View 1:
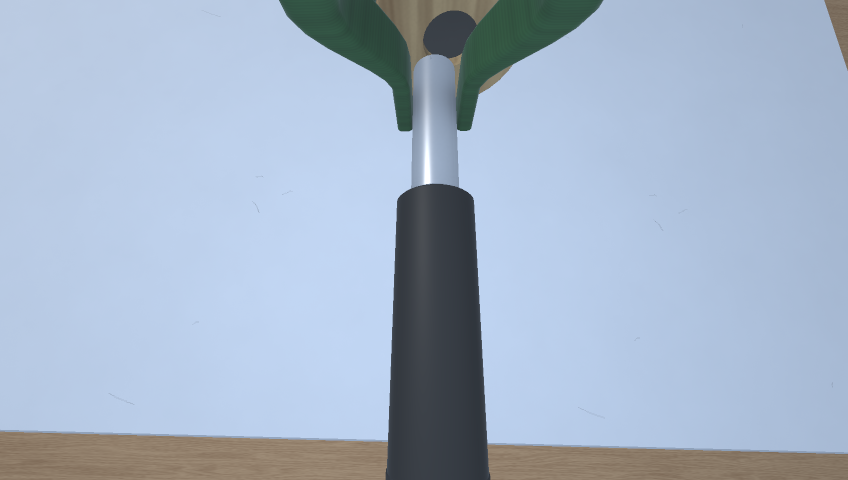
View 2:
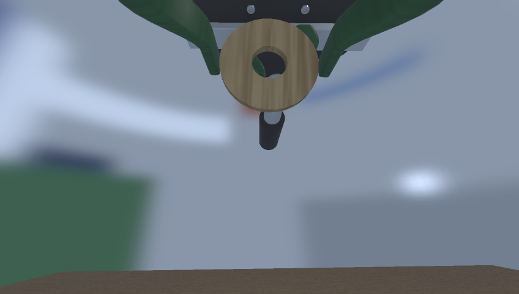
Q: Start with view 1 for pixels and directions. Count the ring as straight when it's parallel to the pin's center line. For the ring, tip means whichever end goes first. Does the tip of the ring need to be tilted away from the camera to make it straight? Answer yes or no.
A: yes
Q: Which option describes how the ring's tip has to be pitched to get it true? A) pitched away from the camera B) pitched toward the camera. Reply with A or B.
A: A
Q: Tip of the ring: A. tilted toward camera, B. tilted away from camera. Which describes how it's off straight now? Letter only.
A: A
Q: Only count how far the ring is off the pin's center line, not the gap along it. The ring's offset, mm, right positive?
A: 5 mm
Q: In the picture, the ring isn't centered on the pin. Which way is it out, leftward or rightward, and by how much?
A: Rightward, 5 mm
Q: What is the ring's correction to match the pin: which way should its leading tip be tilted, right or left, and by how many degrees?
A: Left, 4.1 degrees
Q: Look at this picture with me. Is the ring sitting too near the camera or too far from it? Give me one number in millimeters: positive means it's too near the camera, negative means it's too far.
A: +3 mm
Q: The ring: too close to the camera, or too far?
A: Too close
